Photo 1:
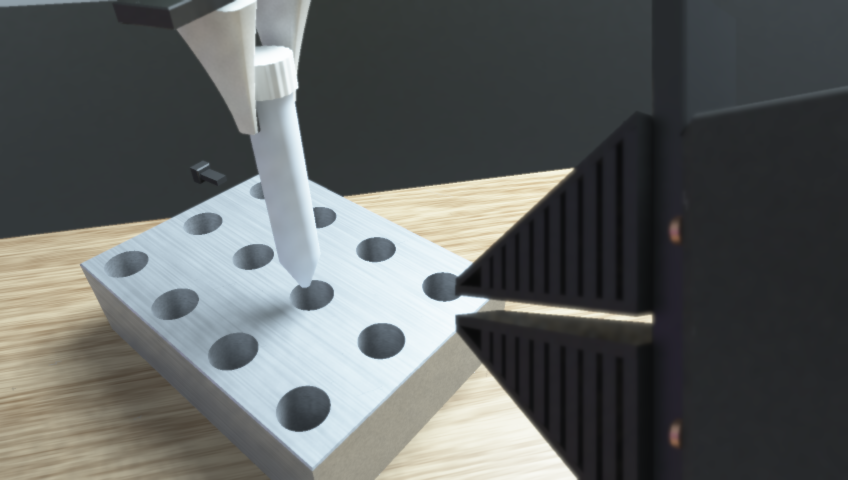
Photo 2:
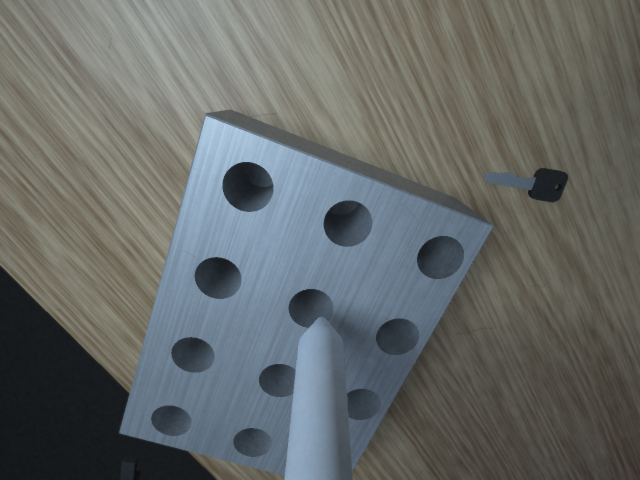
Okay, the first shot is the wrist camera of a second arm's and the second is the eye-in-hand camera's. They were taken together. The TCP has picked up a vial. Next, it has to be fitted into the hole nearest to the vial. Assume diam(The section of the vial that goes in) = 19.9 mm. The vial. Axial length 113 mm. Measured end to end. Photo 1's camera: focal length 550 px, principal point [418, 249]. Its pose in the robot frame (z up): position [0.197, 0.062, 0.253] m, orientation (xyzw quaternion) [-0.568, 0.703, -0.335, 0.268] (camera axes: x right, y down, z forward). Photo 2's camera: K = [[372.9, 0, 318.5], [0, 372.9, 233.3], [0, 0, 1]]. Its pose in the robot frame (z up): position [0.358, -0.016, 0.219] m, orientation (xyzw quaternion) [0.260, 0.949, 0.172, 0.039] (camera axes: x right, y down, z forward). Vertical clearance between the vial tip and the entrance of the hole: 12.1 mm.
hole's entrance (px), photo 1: [312, 294]
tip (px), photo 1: [305, 284]
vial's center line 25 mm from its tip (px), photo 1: [297, 244]
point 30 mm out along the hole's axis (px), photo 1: [304, 250]
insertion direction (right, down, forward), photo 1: [0.00, 0.77, 0.63]
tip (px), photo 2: [321, 321]
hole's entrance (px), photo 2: [311, 308]
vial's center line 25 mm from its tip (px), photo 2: [320, 357]
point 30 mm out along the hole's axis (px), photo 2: [310, 345]
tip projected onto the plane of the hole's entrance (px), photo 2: [321, 307]
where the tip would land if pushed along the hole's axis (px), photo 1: [308, 301]

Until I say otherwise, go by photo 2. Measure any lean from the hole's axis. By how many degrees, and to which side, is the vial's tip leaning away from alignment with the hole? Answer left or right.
2 degrees, right

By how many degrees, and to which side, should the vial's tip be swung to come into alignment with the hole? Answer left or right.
2 degrees, left

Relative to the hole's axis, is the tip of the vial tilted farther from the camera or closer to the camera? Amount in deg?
3 degrees closer

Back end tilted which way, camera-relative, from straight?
Away from the camera.
